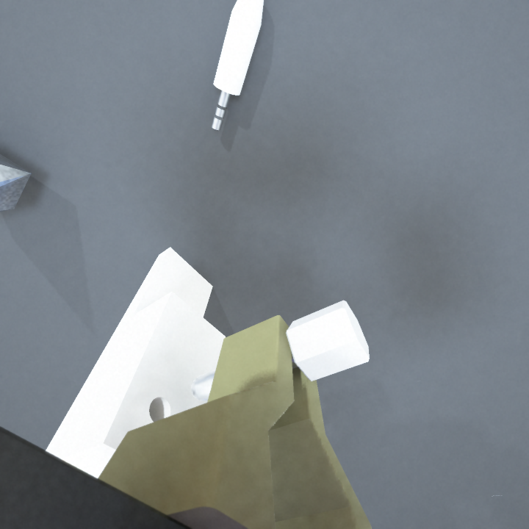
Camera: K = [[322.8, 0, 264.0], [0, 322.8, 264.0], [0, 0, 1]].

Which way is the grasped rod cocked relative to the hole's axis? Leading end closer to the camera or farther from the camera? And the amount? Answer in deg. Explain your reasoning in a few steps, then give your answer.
If it were straight, the grasped rod would be seen about 46° from end-on
It's seen about 53° from end-on
Its back end leans 53 - 46 = 7° farther from the camera, so its leading end points closer to the camera
So: closer, 7°
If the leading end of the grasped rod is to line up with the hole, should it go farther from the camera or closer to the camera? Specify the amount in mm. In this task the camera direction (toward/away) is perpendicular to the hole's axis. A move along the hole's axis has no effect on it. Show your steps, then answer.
Leading end at (194, 391), hole at (160, 410)
Gap along the axis ≈ 7.9 mm
Pushed straight in, it lands at (175, 398)
Its miss has a component of 17.8 px farther from the camera
Scale that way ≈ 2.87 px/mm
Offset = 17.8 / 2.87 = 6.2 mm
So: closer, 6.2 mm
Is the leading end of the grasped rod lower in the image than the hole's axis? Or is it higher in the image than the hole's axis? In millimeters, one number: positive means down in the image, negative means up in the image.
-1.4
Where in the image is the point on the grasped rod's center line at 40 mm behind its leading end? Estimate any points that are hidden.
(322, 341)
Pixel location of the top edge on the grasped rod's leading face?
(192, 385)
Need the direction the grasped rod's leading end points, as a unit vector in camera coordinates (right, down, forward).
[-0.85, 0.42, 0.31]
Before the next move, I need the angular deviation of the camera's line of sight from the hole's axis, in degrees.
40°
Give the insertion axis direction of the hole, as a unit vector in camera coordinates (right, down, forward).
[-0.79, 0.45, 0.42]
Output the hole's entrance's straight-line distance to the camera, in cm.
10.2 cm
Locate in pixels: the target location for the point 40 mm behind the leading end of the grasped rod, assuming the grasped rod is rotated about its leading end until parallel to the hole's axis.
(315, 342)
